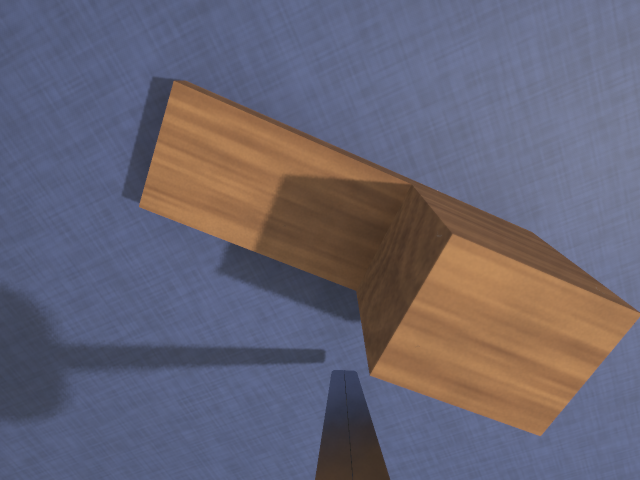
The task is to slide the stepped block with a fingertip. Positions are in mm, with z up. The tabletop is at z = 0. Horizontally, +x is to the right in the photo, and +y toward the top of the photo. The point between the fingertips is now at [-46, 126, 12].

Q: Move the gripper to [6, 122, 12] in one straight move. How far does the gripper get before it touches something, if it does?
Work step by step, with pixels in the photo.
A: Path of the gripper's tip: [343, 375] to [478, 385]
Height above the table: 12 mm to 12 mm
Nothing is in the way.
Answer: All the way

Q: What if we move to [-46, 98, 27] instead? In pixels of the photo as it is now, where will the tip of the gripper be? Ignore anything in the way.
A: [344, 463]

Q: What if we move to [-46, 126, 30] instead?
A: [346, 410]

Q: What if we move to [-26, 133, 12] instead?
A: [397, 360]
